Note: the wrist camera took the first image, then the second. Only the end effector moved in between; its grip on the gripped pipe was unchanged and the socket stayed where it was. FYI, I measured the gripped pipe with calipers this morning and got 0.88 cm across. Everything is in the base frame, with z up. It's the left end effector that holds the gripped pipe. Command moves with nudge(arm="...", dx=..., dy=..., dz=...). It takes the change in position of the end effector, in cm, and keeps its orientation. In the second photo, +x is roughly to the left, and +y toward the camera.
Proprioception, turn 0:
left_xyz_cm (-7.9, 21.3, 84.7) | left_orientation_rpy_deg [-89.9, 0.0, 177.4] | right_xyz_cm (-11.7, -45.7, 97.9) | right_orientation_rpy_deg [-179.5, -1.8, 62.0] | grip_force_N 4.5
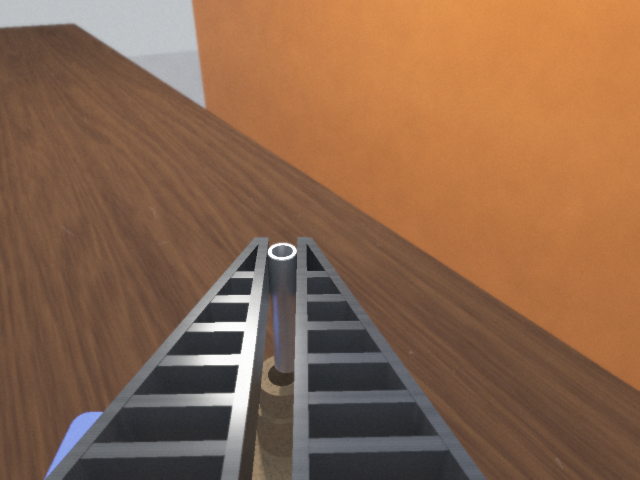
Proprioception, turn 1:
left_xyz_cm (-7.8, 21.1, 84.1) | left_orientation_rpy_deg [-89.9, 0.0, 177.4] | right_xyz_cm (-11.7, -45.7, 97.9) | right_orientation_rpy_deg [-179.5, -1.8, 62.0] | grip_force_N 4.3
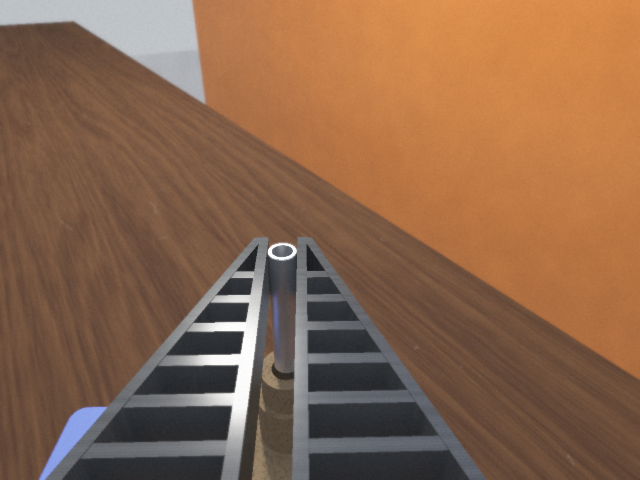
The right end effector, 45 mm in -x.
nudge(arm="right", dx=-4.5, dy=0.0, dz=0.0)
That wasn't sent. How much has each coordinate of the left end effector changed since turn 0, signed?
(0.1, -0.2, -0.6)
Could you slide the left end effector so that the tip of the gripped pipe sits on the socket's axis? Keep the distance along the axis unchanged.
nudge(arm="left", dx=0.0, dy=0.0, dz=0.0)
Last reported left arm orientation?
[-89.9, 0.0, 177.4]
